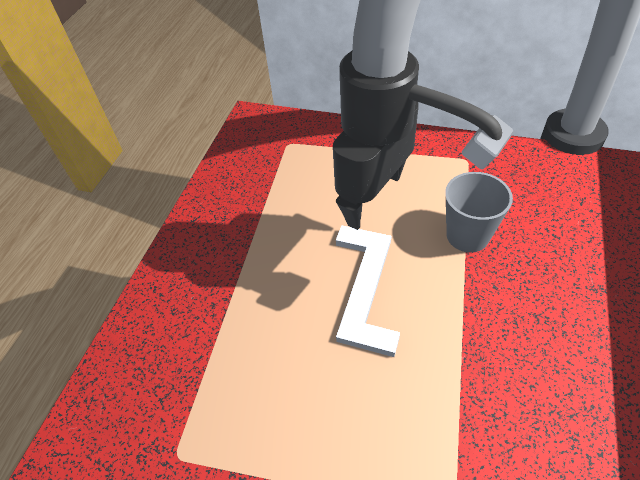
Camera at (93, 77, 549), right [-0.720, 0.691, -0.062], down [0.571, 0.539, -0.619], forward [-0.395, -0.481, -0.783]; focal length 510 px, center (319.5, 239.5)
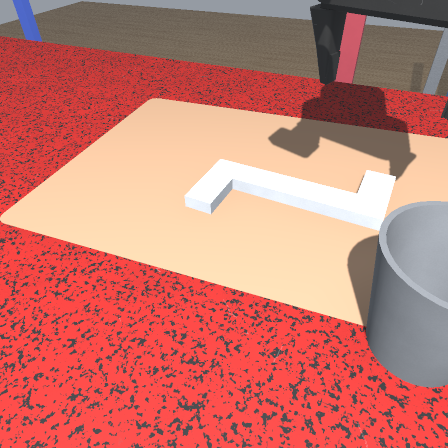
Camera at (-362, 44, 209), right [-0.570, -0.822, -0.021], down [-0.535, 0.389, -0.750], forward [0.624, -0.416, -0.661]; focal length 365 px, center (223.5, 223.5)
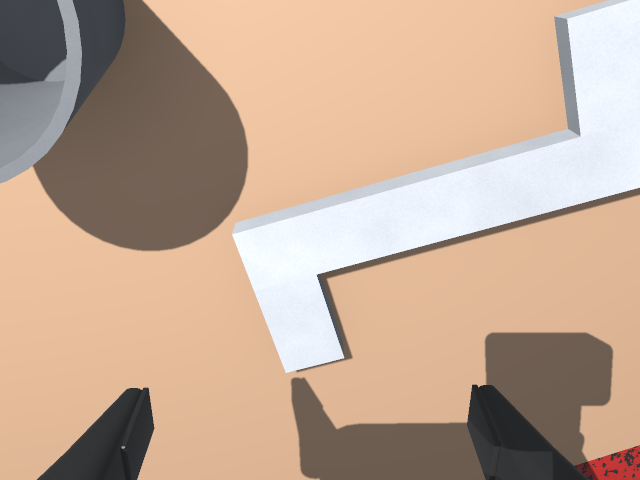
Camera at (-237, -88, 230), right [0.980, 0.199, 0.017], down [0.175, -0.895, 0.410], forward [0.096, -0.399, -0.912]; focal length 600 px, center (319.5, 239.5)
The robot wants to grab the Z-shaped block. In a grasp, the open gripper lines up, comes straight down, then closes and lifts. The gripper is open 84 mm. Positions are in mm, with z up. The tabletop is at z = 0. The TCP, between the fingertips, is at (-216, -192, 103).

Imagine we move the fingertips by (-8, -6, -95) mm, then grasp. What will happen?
A finger hits the Z-shaped block on the way in.
